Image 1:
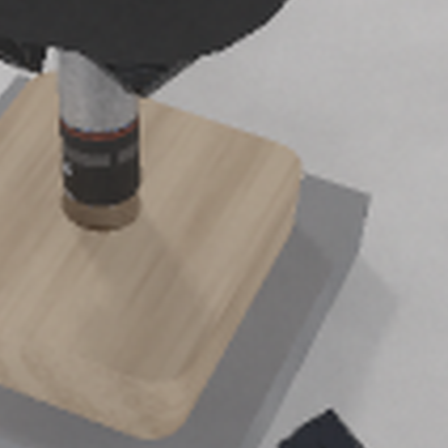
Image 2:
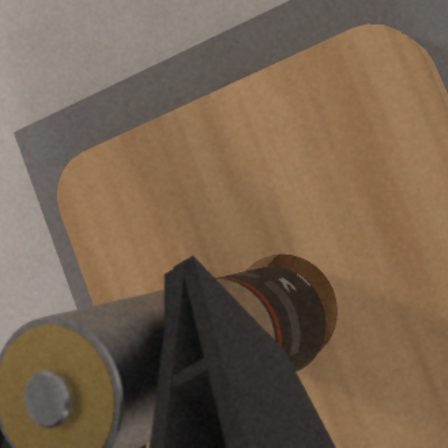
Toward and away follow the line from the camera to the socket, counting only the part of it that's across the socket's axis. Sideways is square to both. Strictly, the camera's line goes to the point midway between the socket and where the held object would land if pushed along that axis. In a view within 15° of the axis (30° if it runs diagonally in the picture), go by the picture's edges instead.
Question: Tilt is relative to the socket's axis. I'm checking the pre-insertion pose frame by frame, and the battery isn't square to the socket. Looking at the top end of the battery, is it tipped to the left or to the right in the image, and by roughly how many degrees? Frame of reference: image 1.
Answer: To the left, about 4.9°
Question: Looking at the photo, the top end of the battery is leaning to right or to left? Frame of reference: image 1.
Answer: left
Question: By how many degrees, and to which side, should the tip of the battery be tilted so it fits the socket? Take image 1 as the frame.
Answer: 4.9° to the left
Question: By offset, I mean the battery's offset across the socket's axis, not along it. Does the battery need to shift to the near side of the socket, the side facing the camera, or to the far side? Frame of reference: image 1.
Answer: far
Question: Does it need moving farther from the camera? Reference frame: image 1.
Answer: Yes.
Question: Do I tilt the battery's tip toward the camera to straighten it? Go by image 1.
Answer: No.
